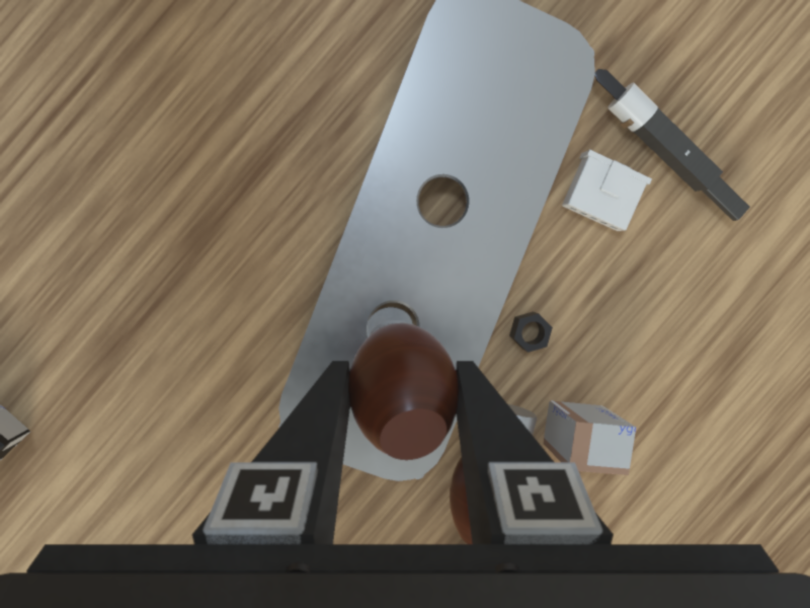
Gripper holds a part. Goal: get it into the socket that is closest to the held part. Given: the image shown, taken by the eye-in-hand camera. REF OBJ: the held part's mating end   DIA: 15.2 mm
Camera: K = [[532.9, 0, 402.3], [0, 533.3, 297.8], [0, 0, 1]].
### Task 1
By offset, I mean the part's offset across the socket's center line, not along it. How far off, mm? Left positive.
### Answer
2.0 mm

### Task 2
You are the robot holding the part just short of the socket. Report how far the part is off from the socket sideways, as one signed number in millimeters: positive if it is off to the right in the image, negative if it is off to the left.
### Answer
-2.0 mm

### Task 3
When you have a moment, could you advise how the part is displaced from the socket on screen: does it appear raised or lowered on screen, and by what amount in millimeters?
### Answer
Raised, 1.5 mm

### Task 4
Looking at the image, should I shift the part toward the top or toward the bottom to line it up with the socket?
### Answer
Shift it toward the bottom of the image.

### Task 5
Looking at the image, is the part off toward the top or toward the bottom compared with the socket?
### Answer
It's off toward the top of the image.

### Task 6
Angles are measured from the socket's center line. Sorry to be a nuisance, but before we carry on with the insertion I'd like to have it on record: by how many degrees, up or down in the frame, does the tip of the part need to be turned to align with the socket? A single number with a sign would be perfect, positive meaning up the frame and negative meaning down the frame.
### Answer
-27°

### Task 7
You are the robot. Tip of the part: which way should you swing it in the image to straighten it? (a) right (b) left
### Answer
a

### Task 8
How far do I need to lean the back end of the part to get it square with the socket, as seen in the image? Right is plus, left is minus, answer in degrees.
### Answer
-4°

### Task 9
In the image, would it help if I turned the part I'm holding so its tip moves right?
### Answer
Yes
